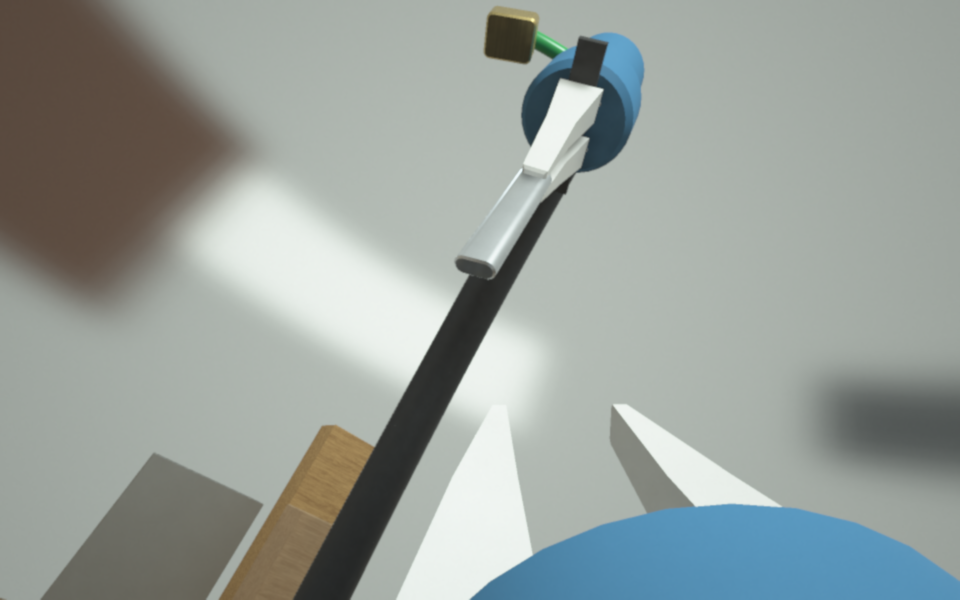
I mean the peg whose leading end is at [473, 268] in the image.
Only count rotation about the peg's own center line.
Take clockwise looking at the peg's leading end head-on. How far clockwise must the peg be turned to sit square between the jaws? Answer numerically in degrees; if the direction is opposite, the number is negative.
6
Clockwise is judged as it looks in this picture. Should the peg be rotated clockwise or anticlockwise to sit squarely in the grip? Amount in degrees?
6° clockwise
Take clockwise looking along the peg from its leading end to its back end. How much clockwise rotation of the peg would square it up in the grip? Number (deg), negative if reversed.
6
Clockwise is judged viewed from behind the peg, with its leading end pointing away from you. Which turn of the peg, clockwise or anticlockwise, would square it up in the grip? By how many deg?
6° anticlockwise
